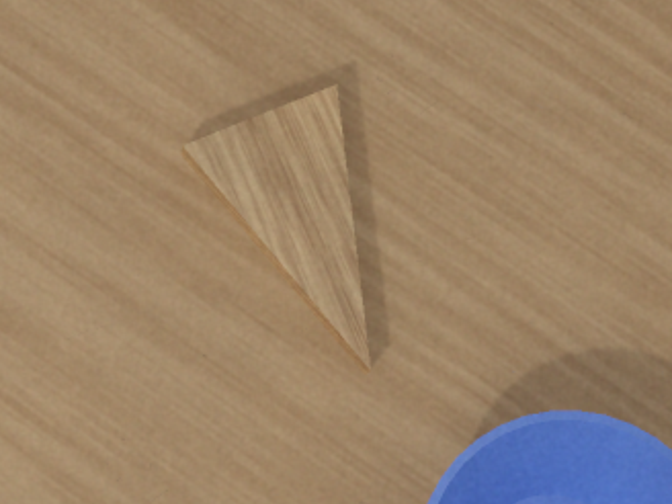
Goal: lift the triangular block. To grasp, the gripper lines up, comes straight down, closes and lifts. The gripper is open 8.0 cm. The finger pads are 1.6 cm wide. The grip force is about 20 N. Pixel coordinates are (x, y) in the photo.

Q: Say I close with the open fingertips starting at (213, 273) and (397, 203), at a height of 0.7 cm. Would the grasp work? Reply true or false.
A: true
